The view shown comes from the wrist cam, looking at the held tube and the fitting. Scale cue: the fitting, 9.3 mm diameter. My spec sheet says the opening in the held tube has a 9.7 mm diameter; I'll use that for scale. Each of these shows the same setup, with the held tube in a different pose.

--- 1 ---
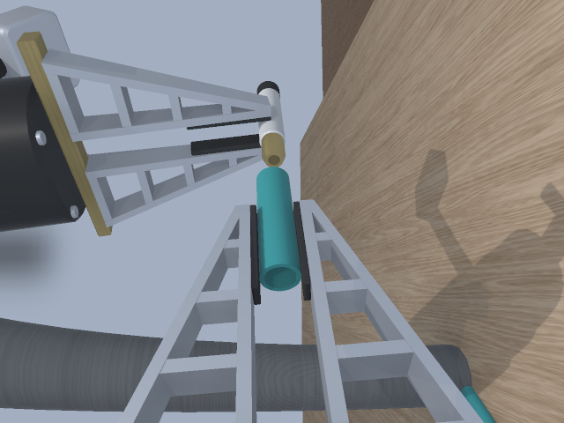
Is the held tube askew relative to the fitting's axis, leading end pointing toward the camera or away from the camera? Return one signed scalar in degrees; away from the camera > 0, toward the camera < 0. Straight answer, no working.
0

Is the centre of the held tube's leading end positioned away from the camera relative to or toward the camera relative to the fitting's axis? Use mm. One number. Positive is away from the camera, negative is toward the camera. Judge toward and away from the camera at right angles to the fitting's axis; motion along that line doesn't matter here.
+2

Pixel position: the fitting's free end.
[274, 160]

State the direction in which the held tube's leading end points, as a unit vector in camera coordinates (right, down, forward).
[-0.06, -0.67, 0.74]

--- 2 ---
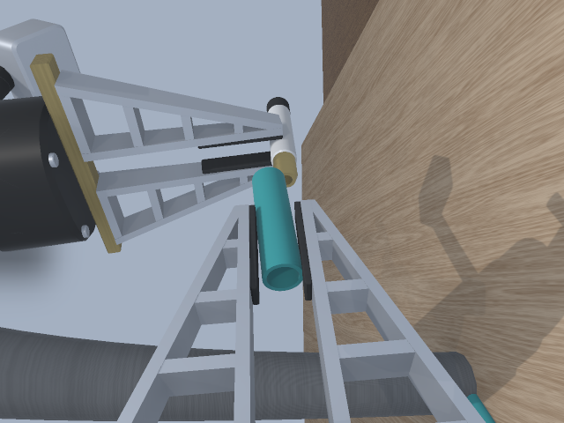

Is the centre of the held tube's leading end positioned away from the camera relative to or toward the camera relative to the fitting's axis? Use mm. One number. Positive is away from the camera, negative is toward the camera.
-3

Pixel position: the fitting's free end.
[286, 180]

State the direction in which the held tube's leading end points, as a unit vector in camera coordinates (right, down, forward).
[-0.11, -0.66, 0.74]

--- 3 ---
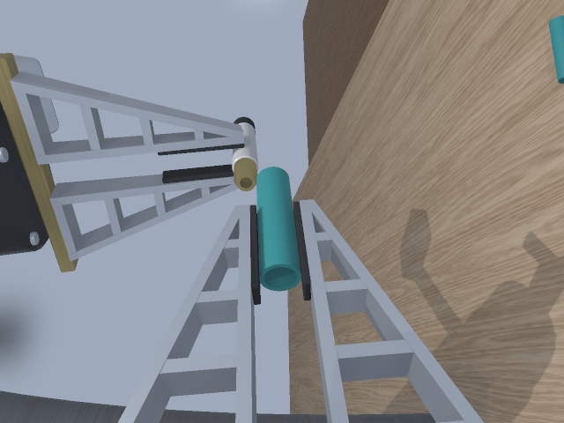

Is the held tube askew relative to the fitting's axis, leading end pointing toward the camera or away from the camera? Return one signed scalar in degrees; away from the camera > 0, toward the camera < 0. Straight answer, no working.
-10

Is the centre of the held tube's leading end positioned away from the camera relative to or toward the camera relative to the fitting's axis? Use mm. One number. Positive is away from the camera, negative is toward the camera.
-1

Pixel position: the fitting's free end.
[246, 182]

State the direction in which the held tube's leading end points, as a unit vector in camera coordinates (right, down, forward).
[-0.06, -0.67, 0.74]

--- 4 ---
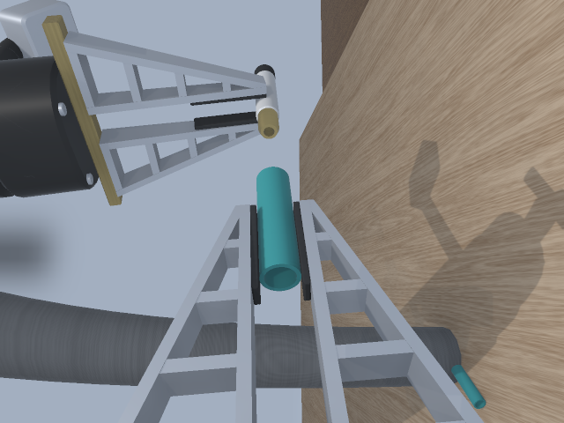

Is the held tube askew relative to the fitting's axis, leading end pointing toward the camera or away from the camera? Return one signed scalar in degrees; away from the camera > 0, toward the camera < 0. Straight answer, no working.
0

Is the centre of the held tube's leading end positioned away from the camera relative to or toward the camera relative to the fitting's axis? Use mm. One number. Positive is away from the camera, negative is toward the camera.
0

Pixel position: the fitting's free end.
[269, 131]

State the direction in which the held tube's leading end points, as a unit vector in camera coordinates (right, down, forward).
[-0.06, -0.67, 0.74]

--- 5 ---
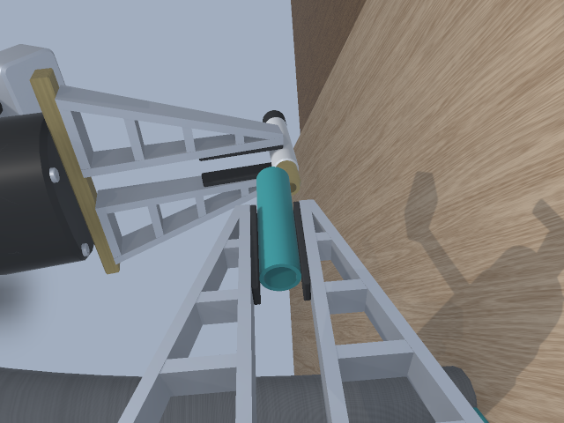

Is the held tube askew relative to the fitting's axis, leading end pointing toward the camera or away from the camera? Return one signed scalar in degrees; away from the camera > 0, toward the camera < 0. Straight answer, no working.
-3

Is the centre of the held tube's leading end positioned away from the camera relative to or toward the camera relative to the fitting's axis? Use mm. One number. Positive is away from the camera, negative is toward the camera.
-6

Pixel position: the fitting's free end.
[290, 187]

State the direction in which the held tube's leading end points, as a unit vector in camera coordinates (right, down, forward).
[-0.06, -0.67, 0.74]

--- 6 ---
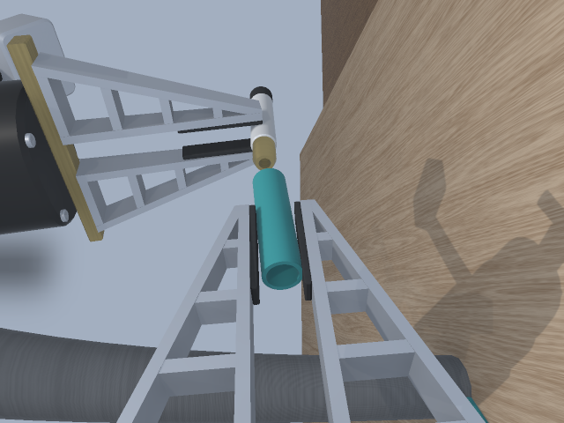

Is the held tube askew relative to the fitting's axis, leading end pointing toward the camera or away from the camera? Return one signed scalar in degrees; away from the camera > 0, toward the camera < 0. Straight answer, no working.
0

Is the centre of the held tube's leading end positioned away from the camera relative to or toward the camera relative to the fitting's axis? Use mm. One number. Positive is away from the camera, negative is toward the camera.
+3

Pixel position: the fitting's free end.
[264, 163]

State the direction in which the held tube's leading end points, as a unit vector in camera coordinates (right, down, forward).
[-0.11, -0.64, 0.76]

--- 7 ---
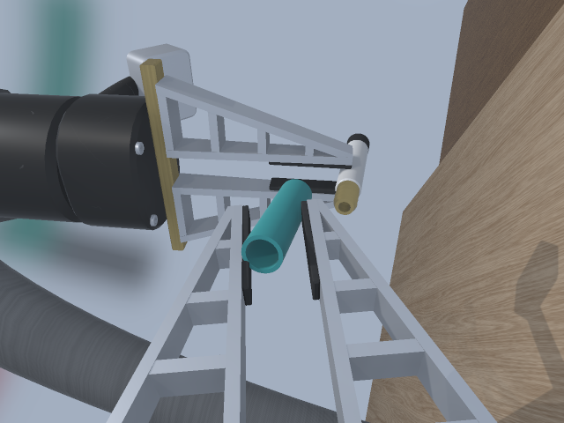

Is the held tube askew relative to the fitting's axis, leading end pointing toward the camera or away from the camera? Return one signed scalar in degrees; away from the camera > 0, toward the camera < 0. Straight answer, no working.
+10

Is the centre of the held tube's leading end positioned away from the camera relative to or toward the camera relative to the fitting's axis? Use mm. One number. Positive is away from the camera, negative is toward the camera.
-1

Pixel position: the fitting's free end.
[344, 207]

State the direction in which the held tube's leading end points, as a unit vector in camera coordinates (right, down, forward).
[0.23, -0.40, 0.89]

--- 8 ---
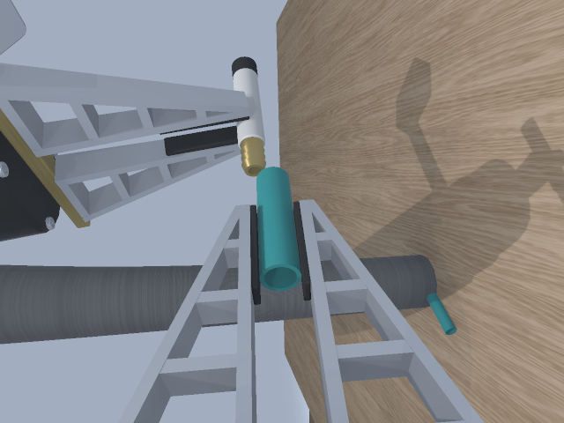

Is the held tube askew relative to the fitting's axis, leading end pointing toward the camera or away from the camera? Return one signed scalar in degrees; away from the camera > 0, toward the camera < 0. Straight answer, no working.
+17

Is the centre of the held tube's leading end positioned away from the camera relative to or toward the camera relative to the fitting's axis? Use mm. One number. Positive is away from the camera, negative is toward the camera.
+3

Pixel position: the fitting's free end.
[254, 170]

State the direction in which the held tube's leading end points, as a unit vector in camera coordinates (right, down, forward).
[-0.06, -0.67, 0.74]
